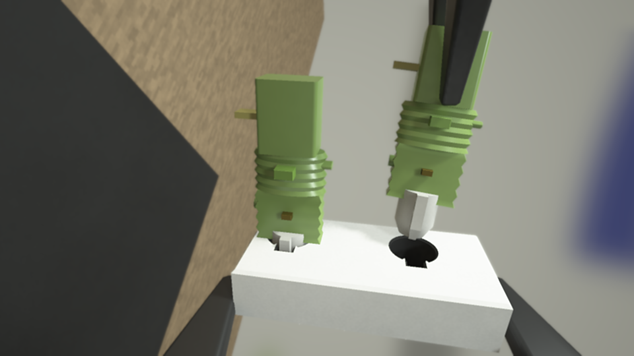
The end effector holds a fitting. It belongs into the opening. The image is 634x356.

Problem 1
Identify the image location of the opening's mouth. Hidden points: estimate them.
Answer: (413, 248)

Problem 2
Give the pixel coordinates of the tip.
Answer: (410, 233)

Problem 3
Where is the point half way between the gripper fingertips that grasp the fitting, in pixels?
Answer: (441, 90)

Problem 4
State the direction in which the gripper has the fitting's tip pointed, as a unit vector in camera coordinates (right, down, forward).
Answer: [-0.14, 0.96, 0.24]

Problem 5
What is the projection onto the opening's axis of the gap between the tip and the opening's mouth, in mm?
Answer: 2.0

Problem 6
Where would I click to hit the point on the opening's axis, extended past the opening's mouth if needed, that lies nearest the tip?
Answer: (414, 243)

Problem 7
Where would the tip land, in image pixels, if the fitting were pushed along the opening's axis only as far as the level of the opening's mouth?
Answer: (410, 238)

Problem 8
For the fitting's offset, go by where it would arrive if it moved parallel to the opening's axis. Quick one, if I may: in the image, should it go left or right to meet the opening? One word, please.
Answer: right

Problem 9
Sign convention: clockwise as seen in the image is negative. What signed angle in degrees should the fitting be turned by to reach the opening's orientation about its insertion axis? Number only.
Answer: 4

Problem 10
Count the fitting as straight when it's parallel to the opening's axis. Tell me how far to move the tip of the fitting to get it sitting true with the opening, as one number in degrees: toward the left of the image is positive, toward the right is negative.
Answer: -3°

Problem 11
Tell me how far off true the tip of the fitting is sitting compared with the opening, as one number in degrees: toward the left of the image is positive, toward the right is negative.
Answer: 3°

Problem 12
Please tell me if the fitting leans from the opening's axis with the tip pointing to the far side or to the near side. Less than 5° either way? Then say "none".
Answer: near side

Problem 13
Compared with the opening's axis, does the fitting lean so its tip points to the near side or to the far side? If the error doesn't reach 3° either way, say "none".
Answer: near side

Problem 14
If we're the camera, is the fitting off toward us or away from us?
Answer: away from us

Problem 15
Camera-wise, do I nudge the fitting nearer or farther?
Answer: nearer
